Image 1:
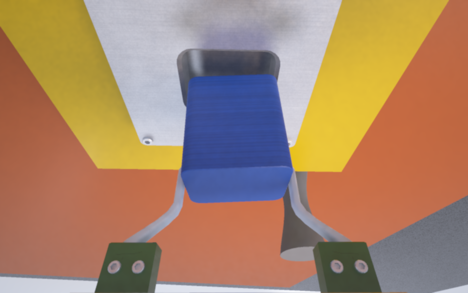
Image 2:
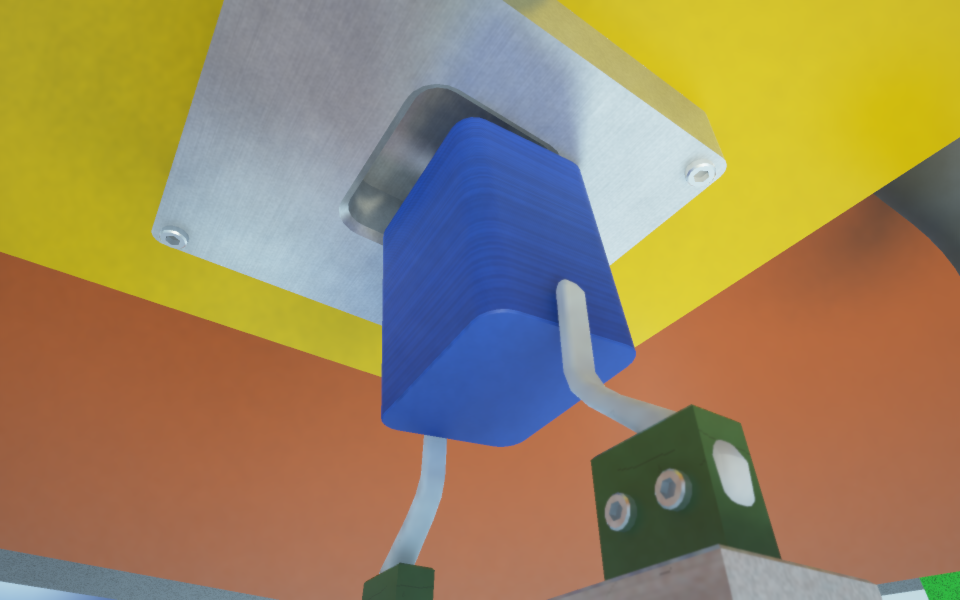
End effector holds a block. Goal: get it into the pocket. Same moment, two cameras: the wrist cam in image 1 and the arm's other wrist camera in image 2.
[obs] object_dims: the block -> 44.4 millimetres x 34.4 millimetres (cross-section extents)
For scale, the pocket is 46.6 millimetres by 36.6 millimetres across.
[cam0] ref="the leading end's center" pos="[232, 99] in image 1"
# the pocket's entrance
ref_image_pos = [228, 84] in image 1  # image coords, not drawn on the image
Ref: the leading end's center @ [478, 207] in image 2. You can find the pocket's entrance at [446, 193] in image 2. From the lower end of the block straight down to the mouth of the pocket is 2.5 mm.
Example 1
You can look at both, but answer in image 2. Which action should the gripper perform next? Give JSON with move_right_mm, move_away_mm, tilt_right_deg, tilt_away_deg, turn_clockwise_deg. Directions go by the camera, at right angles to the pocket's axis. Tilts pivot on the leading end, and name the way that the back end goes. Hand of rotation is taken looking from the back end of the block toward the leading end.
{"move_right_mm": -8.0, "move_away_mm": -1.8, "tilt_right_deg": -6, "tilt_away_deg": -1, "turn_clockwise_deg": 2}
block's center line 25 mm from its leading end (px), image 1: [234, 137]
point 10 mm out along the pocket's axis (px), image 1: [228, 97]
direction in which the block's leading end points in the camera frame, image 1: [-0.04, -0.84, 0.55]
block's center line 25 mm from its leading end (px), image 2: [489, 285]
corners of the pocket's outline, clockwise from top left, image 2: [428, 81], [565, 163], [459, 273], [338, 220]
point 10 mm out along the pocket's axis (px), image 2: [444, 221]
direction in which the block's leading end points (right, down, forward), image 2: [-0.10, -0.79, 0.61]
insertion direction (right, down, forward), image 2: [0.00, -0.78, 0.63]
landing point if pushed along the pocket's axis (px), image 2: [478, 200]
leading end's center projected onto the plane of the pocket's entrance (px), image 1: [232, 96]
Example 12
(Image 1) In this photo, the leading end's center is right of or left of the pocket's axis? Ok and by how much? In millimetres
2.5 mm right
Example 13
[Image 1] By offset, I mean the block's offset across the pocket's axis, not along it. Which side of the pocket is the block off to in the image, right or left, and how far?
Right, 2.5 mm
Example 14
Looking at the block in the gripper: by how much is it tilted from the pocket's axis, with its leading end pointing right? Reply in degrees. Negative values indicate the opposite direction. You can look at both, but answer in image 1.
-2
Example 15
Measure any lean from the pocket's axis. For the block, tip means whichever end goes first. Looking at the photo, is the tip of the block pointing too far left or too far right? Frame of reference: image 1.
It's pointing too far left.
